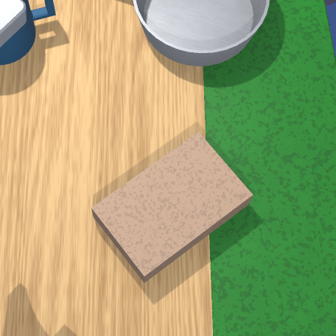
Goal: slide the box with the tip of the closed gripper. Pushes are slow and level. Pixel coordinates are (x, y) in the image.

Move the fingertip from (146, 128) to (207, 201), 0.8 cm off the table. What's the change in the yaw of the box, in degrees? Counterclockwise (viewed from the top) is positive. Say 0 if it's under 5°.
-35
